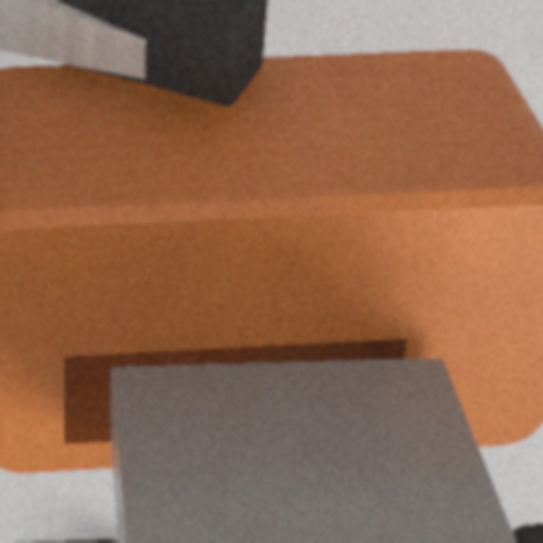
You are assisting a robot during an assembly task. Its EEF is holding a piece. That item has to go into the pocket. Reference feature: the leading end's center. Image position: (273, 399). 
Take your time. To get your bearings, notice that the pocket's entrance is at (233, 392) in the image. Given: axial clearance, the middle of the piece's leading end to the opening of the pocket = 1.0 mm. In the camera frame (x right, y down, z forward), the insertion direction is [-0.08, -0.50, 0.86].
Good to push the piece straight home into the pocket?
No. Swing the piece's tail end 5° away from the camera, pivoting on its leading end. Move the piece 3.6 mm left and 1.1 mm towards the camera. Then push it straight in.
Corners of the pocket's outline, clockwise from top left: (63, 356), (407, 338), (394, 425), (64, 444)
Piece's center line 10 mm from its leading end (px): (291, 475)
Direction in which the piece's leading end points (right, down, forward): [-0.04, -0.44, 0.90]
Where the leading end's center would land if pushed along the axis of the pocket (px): (272, 391)
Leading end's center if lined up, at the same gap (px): (235, 399)
